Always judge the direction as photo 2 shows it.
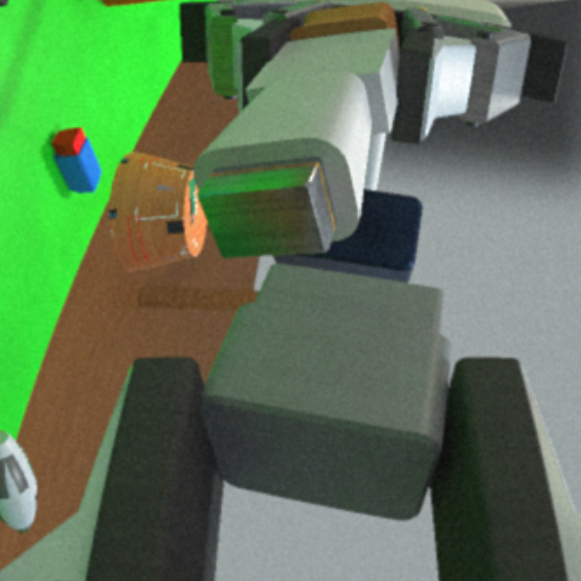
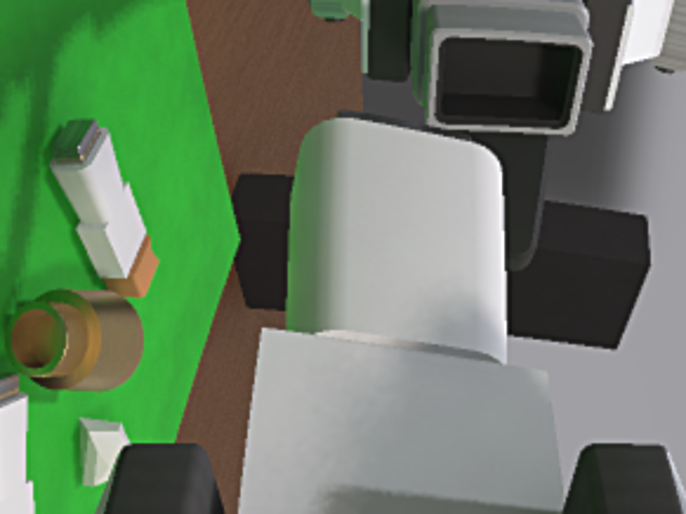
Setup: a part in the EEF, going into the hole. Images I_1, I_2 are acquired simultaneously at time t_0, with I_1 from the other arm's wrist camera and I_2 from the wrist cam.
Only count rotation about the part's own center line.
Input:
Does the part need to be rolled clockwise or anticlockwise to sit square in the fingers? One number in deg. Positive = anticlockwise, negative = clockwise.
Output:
13
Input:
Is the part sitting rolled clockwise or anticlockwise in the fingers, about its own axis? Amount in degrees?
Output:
13° clockwise
